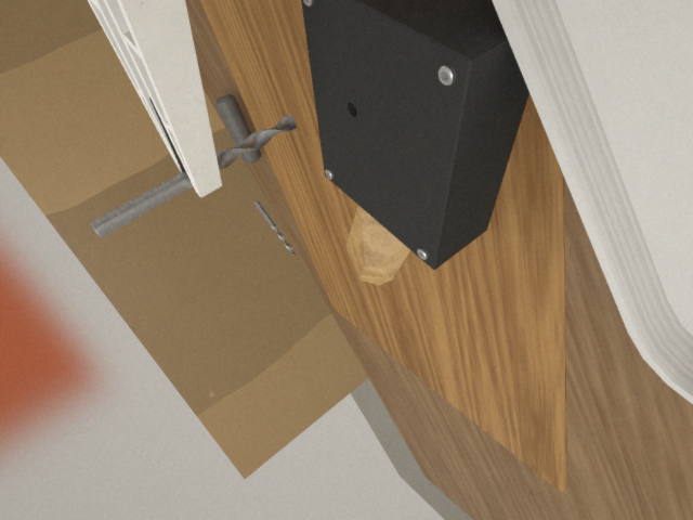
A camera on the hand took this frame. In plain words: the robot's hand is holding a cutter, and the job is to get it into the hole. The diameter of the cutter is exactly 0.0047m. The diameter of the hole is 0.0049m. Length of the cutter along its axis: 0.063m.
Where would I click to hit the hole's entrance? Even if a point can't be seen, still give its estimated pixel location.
[352, 109]
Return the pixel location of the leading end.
[293, 120]
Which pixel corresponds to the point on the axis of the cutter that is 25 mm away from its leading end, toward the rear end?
[222, 160]
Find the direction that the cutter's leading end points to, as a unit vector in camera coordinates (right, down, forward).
[0.77, -0.55, 0.32]
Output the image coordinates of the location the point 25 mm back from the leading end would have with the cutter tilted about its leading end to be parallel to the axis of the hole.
[221, 159]
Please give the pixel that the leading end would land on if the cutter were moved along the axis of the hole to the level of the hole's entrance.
[346, 92]
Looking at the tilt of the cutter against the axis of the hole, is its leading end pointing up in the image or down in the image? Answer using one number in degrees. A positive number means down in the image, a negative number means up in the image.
-1
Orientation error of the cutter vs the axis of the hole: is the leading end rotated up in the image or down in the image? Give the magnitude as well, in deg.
1° up
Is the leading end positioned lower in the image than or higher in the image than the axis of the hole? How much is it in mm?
5 mm higher
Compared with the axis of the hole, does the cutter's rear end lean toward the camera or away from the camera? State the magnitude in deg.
0°
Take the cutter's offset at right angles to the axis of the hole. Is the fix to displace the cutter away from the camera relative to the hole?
Yes
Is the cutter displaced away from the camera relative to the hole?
No
